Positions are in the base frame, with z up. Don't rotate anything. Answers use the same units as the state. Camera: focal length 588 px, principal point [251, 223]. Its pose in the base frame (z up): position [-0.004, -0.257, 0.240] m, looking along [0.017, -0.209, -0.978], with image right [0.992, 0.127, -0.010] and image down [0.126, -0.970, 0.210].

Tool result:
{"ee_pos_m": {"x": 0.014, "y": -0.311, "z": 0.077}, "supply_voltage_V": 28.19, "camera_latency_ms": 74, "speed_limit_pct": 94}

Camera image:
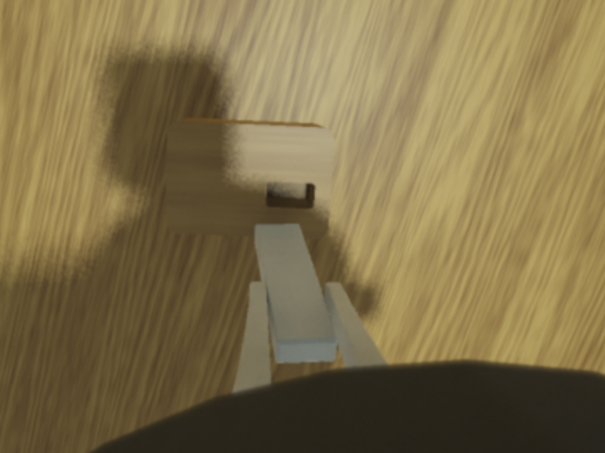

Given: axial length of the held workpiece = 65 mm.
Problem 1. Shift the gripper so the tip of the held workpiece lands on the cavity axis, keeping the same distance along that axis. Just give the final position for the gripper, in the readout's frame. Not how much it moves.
{"x": 0.017, "y": -0.298, "z": 0.077}
